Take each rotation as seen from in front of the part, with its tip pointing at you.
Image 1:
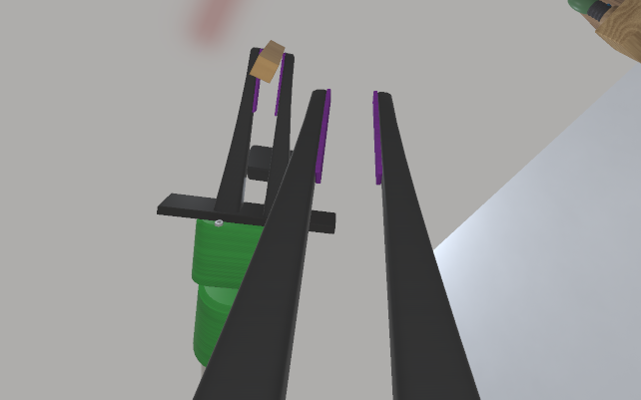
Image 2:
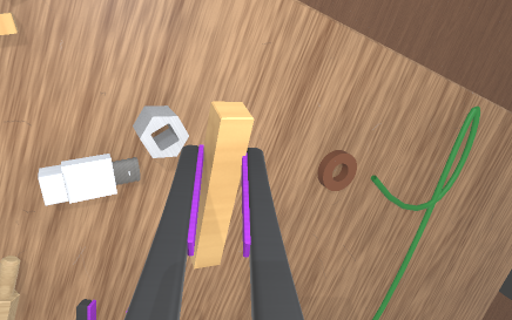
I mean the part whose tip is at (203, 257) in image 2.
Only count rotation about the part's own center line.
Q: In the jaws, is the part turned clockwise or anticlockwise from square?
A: Clockwise

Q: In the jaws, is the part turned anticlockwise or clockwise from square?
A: Clockwise

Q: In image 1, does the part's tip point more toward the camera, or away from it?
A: Toward
